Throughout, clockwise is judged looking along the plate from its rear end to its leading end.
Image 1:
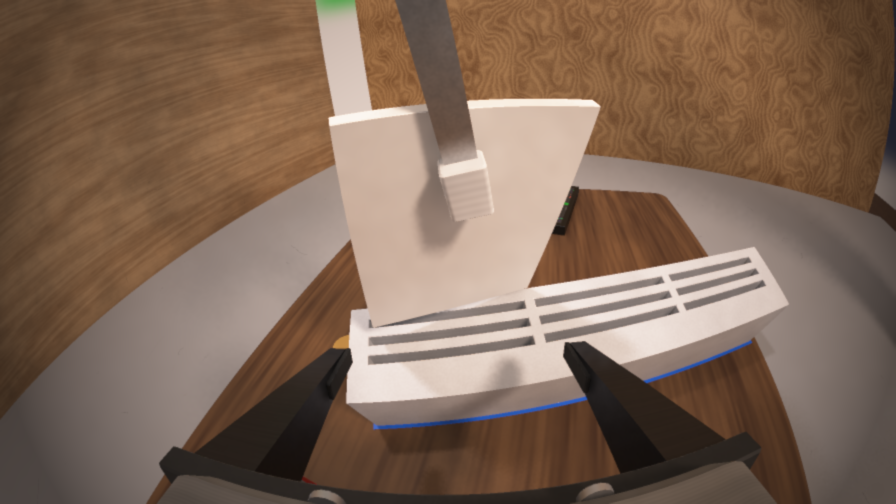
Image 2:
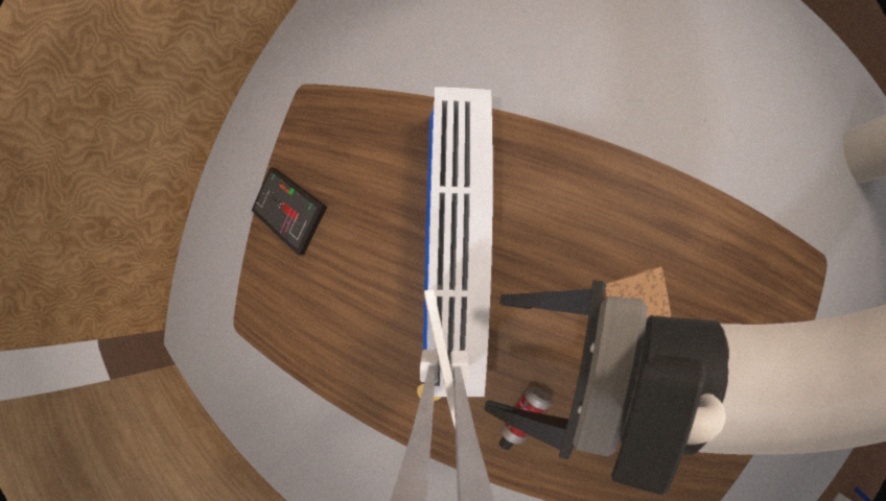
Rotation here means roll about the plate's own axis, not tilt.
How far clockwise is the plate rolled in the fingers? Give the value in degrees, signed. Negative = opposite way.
-14

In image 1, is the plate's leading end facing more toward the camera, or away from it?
away

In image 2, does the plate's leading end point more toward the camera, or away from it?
away

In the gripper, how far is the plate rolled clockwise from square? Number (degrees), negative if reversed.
-14
